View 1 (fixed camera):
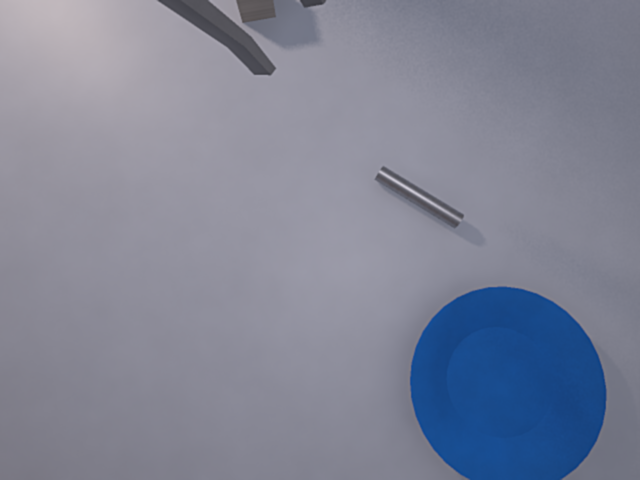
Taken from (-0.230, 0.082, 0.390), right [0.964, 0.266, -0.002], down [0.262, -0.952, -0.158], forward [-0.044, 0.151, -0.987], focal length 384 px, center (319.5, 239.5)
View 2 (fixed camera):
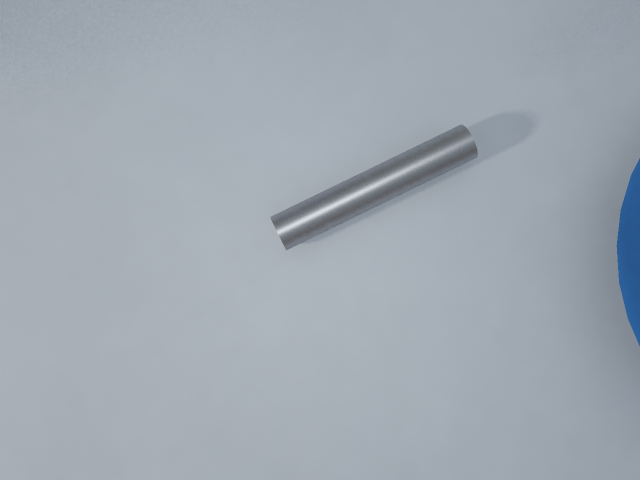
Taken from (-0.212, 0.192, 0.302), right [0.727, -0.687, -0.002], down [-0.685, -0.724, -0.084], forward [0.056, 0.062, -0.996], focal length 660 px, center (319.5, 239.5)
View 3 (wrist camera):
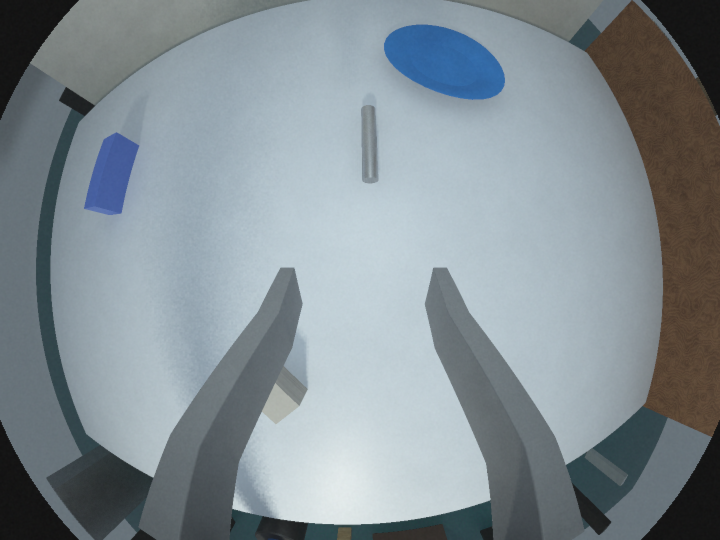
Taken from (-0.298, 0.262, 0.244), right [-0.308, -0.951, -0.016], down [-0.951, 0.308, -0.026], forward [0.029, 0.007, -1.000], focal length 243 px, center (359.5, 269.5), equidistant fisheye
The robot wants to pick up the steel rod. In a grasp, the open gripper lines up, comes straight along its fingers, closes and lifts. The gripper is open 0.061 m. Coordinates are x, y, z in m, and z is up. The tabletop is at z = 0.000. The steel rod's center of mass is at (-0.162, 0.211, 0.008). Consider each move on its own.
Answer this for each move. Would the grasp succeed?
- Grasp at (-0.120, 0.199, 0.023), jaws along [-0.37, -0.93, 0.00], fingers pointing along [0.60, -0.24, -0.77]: No.
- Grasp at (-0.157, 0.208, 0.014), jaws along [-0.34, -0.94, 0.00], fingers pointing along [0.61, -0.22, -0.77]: Yes.
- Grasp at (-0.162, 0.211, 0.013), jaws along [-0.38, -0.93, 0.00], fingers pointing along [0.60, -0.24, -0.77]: Yes.
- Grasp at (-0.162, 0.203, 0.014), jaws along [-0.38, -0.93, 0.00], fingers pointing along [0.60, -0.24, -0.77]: Yes.
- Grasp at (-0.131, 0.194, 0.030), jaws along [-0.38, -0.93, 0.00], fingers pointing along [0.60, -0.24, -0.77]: No.
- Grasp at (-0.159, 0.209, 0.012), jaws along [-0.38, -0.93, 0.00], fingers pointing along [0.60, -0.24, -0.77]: Yes.
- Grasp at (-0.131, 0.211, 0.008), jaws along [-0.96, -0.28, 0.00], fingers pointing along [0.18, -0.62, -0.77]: No.
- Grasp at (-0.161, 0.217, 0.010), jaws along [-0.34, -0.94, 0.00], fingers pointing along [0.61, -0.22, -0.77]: Yes.
